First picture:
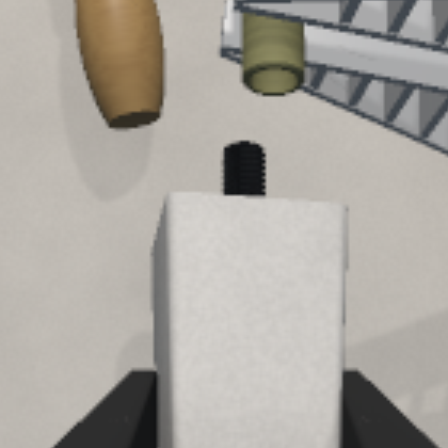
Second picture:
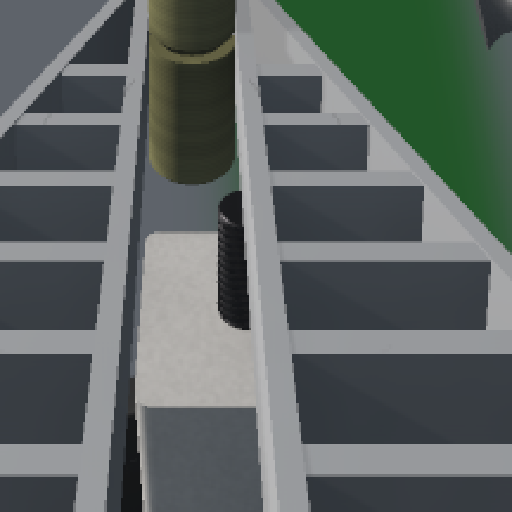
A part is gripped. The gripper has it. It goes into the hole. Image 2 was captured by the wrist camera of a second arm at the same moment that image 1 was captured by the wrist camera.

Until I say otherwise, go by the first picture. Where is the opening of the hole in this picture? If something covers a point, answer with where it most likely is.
(273, 81)
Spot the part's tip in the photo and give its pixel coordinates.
(244, 150)
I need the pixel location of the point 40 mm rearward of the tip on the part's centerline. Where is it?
(244, 438)
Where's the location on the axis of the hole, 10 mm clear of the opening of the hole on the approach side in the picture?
(274, 145)
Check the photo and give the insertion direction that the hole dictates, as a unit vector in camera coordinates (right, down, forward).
[-0.01, -0.92, 0.39]
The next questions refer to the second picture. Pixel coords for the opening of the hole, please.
(192, 158)
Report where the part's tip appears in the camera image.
(244, 207)
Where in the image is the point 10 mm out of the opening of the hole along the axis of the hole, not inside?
(192, 245)
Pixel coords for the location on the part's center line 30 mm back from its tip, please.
(242, 451)
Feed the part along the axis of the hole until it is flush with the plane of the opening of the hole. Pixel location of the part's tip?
(245, 139)
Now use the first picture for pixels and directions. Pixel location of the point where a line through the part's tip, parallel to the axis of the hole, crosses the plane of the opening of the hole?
(244, 100)
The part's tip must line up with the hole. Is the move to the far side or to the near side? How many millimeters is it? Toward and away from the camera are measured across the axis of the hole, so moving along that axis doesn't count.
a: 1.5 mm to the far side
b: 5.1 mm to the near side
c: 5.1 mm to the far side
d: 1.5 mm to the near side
b
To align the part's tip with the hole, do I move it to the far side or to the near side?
Near side
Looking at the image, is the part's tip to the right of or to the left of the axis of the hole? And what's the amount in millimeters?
Left, 4.2 mm
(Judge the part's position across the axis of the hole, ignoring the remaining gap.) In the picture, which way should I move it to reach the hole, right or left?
right
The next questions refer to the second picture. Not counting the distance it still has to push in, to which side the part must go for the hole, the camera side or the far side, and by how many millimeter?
To the camera side, 3.3 mm.
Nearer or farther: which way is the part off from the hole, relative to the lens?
Farther
